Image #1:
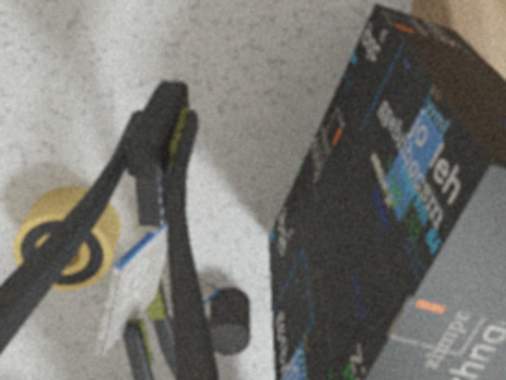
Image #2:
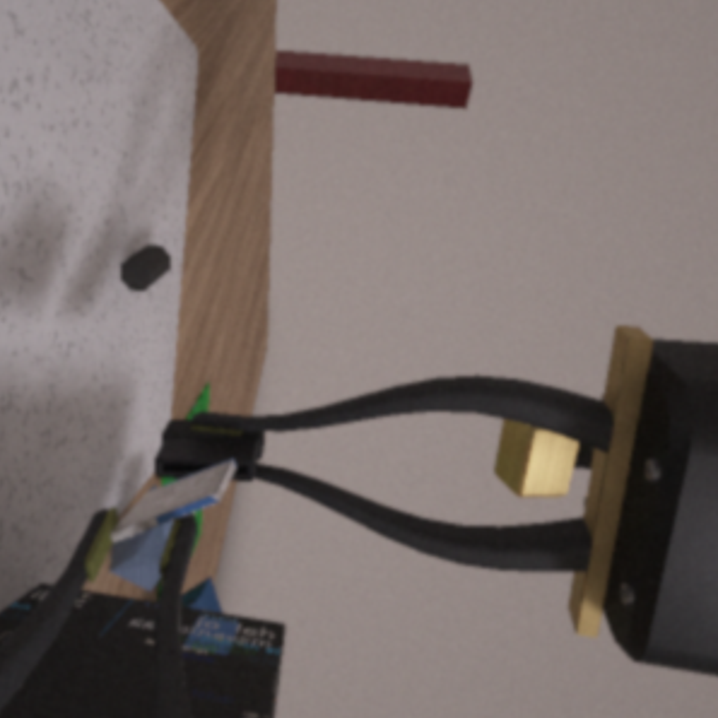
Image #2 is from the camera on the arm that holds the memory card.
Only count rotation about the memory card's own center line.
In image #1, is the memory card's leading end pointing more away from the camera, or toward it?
Toward
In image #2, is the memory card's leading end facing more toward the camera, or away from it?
Away
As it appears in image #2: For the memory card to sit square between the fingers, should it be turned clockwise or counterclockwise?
Clockwise
